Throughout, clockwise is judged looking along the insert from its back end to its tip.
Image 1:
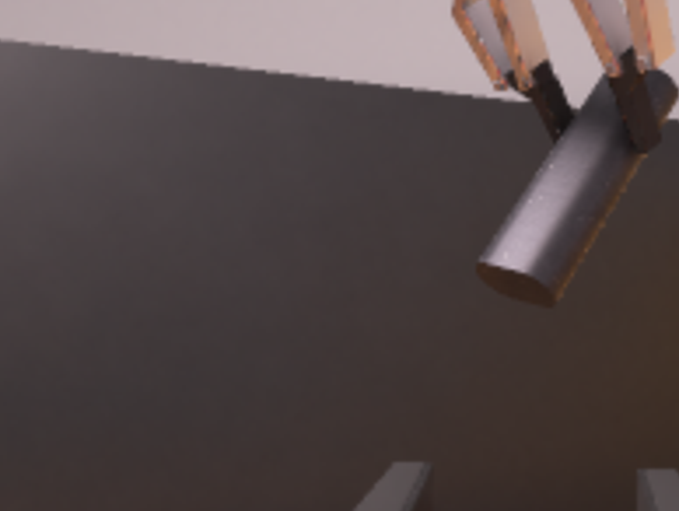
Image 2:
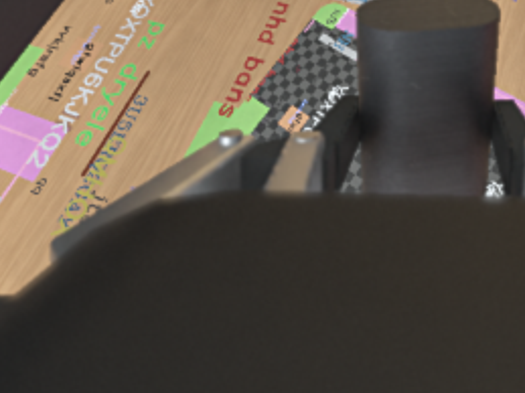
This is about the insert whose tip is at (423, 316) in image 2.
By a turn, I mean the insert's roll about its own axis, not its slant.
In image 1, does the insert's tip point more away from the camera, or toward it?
toward

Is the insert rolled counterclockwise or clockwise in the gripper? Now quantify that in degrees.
14° counterclockwise

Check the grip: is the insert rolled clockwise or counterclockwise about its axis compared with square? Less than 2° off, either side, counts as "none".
counterclockwise
